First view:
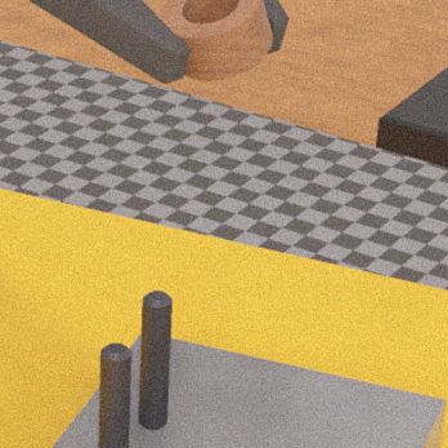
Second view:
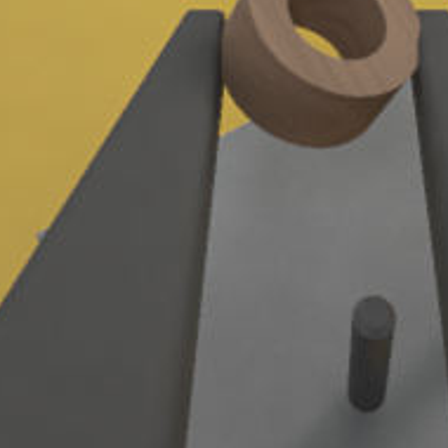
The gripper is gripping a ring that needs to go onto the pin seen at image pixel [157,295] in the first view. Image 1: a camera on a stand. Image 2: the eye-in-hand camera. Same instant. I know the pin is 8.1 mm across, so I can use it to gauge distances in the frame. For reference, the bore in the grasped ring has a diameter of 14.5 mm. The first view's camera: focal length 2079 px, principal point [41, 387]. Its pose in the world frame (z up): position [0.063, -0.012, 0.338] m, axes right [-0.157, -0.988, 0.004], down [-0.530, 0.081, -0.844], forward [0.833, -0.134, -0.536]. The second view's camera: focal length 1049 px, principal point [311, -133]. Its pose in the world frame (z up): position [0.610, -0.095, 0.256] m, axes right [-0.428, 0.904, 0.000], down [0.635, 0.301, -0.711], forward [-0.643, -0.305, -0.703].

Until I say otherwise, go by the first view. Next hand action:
Tilt the ring's top 16.4 degrees right and 14.3 degrees away from the camera, pivoting on its leading end. Shift the ring 14.1 mm left and 3.5 mm towards the camera. Then guide it straight on.
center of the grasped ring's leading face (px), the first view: [223, 48]
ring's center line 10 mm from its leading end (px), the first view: [214, 17]
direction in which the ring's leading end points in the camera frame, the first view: [0.30, 0.67, 0.68]
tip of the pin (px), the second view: [374, 313]
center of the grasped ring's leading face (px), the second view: [300, 69]
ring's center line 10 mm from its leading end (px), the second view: [327, 29]
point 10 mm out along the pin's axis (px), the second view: [376, 290]
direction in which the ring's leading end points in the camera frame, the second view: [-0.37, 0.67, 0.65]
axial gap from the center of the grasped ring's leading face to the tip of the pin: 69.4 mm
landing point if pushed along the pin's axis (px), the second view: [303, 281]
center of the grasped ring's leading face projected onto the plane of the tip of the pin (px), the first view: [210, 291]
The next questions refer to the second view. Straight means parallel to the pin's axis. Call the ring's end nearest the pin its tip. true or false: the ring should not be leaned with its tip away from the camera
false
